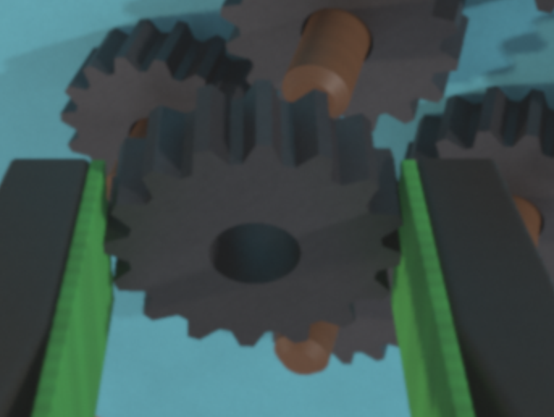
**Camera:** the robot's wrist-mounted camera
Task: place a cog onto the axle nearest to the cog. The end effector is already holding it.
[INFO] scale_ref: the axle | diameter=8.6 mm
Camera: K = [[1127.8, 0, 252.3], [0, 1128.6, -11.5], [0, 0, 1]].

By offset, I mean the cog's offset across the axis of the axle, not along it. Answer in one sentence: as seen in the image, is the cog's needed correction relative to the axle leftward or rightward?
Its needed correction is rightward.
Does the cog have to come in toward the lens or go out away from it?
in
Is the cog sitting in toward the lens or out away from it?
out
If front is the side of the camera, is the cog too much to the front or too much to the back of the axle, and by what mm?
Too much to the back, 1.4 mm.
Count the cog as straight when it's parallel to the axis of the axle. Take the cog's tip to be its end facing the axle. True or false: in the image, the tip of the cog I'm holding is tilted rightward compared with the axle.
False
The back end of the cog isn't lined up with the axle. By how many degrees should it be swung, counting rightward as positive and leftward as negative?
-16°
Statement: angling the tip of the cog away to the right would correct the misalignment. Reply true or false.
true
